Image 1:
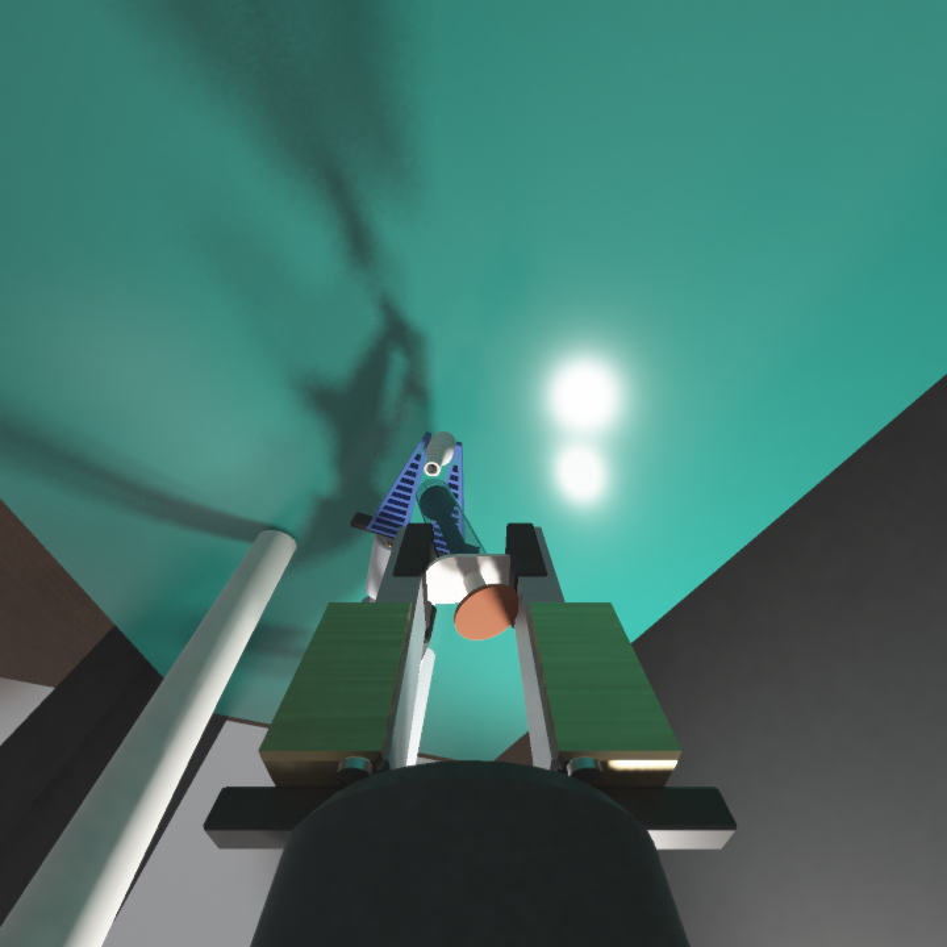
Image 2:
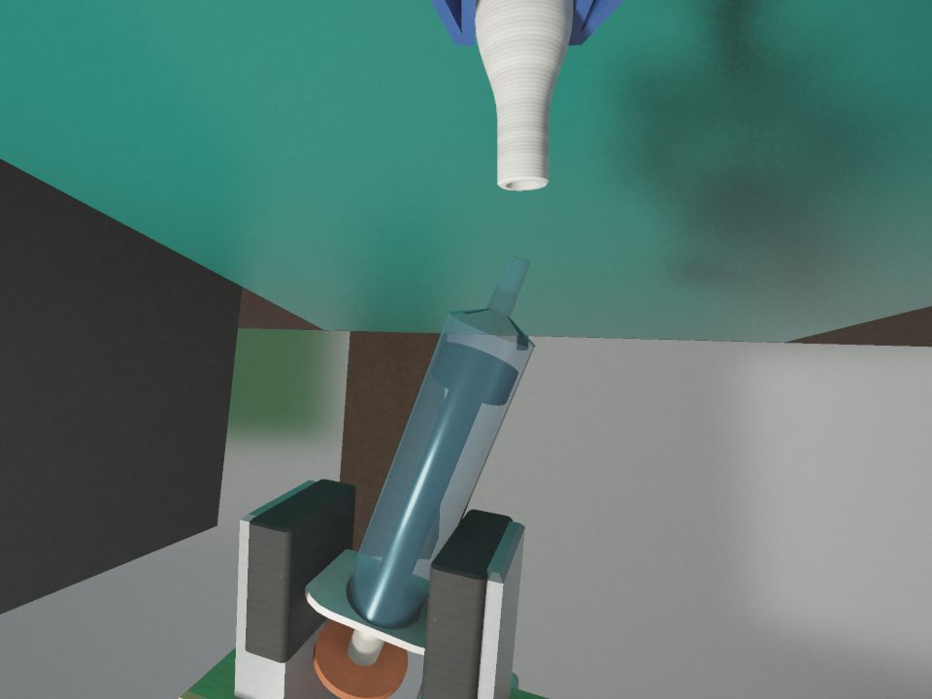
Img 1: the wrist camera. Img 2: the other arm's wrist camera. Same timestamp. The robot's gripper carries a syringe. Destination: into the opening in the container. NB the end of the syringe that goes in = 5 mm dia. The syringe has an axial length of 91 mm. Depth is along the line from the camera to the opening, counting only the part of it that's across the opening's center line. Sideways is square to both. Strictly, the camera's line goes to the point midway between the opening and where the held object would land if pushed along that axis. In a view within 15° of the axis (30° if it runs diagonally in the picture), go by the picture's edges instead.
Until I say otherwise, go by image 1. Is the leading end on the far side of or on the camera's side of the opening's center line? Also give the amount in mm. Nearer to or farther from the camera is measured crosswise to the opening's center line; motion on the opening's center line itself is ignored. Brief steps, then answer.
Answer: Image 1: leading end at (427, 482), opening at (431, 469)
Image 2: leading end at (520, 258), opening at (522, 185)
Let g be the gap along the axis, d the offset away from image 1's camera, and s the offset to the right in image 1
s ≈ 0.9 mm
In image 1 it looks 7.2 mm out along the axis: 0.43 g + 0.91 d - 0.01 s = 7.2
In image 2 it looks 12.5 mm out along the axis: 0.98 g - 0.21 d - 0.06 s = 12.5
Solving: g = 13.2 mm, d = 1.7 mm
Final answer: far side, 1.7 mm

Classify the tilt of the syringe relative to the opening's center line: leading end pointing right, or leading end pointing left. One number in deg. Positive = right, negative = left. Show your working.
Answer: Leading end at (427, 482)
50 mm back along its center line: (452, 536)
If it were straight, that would be at (403, 536)
The difference has a component of 44.8 px right
At about 2.54 px/mm, that's 44.8 / 2.54 = 17.6 mm
Its rear end leans asin(17.6 / 50) = 21° that way, so its leading end points left
Final answer: -21
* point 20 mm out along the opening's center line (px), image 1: (424, 484)
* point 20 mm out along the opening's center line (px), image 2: (522, 296)
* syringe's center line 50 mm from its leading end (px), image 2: (425, 496)
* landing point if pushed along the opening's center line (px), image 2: (520, 182)
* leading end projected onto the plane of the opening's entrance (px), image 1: (432, 472)

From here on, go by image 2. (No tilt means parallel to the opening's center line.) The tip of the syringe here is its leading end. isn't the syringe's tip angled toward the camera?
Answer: yes

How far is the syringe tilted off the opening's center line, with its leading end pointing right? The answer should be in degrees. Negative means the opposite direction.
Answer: 22
